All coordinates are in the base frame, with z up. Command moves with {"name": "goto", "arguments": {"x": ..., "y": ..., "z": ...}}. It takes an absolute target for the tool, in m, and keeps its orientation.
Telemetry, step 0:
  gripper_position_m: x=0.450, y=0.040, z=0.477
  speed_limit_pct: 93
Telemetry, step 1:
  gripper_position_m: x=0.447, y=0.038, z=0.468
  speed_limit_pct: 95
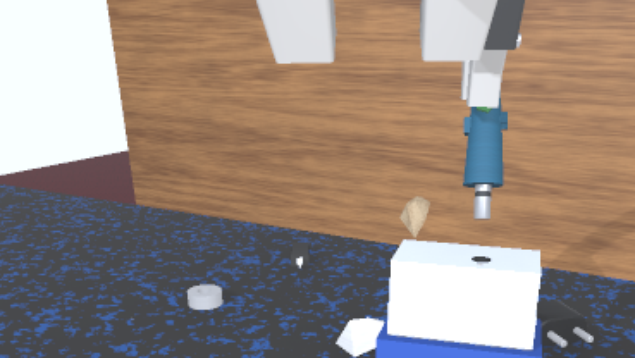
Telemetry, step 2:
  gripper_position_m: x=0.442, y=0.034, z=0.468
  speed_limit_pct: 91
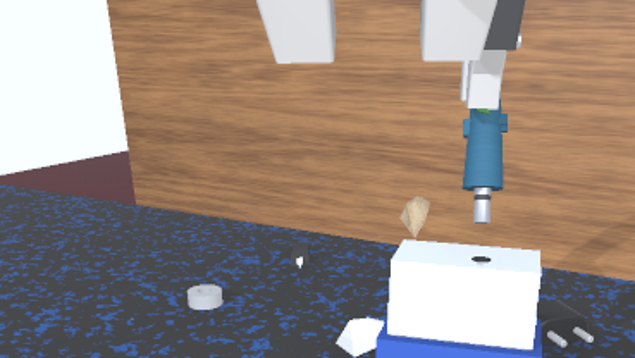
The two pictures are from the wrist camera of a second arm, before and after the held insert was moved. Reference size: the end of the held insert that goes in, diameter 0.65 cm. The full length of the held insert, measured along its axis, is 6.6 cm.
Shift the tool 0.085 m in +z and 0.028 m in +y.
{"name": "goto", "arguments": {"x": 0.442, "y": 0.062, "z": 0.553}}
